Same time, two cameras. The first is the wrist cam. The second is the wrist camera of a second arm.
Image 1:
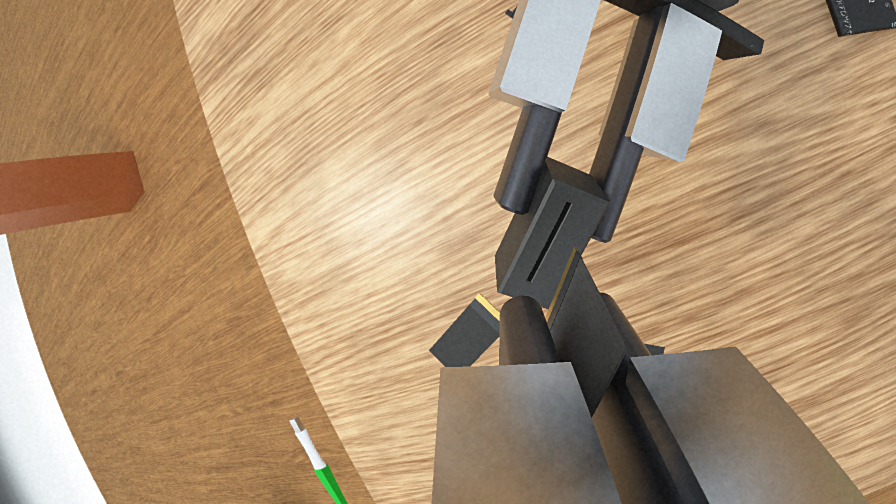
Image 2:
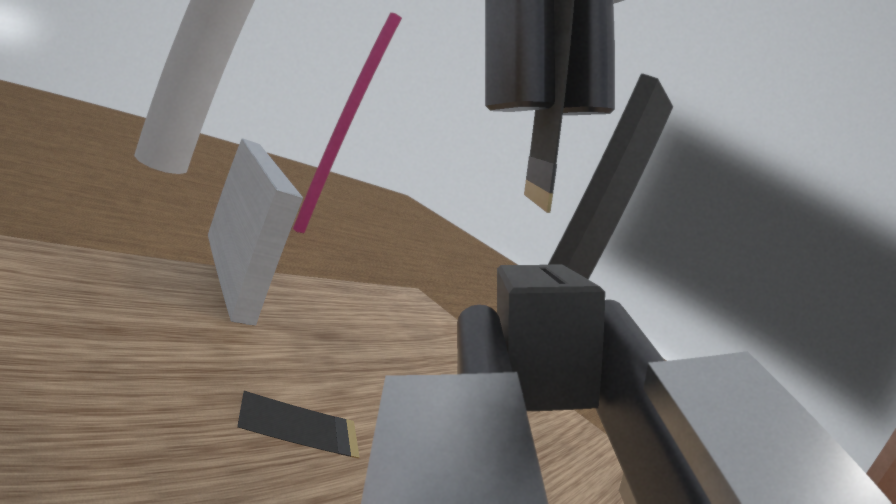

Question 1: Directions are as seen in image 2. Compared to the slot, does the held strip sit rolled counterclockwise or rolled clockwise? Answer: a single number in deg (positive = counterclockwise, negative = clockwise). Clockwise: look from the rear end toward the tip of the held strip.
4.3

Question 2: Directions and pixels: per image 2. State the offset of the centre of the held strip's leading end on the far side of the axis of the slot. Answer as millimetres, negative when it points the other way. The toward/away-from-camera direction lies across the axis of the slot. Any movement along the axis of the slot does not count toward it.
5.1

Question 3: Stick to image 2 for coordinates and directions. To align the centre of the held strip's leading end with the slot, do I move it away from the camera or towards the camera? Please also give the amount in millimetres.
Towards, 5.1 mm

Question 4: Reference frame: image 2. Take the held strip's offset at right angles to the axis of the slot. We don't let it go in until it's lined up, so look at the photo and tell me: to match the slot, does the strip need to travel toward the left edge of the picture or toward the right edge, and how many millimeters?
Toward the right edge, 3.7 mm

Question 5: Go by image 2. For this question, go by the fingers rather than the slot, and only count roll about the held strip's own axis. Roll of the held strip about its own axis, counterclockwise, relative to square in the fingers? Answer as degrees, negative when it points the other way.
-19.3

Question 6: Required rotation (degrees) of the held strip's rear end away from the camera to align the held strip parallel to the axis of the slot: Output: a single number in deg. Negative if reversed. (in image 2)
8.3

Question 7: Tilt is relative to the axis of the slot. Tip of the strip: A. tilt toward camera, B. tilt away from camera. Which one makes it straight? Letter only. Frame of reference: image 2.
A

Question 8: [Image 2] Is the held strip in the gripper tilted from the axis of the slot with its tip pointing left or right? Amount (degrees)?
Left, 8.6 degrees
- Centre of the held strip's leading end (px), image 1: [556, 292]
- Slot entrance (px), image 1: [548, 243]
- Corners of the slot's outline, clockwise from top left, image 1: [567, 202], [571, 204], [530, 282], [526, 280]
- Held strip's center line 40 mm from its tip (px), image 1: [577, 370]
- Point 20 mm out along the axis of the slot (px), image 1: [559, 280]
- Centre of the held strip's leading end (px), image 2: [535, 202]
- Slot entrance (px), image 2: [552, 274]
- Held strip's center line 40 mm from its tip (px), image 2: [555, 30]
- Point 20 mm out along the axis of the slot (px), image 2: [552, 183]
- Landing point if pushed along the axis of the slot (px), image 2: [535, 271]
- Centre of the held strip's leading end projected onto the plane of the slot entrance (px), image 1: [549, 263]
